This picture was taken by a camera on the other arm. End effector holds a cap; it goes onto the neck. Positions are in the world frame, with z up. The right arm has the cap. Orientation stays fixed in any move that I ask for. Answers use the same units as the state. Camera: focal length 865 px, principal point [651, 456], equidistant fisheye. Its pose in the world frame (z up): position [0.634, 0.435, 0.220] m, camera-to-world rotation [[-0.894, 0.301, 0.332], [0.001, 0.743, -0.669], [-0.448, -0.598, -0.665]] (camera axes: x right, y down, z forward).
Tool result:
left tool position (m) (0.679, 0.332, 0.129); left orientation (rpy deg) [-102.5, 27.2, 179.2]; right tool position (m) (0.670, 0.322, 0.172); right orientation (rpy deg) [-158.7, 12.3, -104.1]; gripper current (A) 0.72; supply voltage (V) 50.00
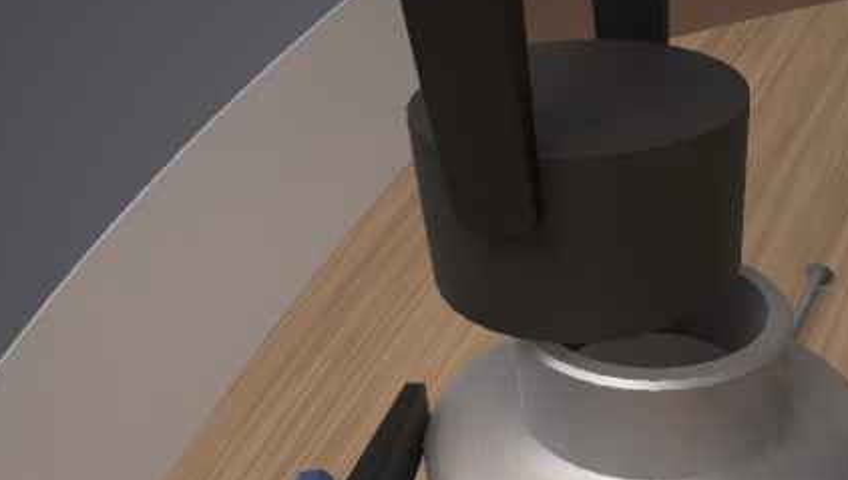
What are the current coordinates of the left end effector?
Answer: (0.679, 0.332, 0.129)
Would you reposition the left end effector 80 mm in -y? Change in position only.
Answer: (0.000, -0.080, 0.000)
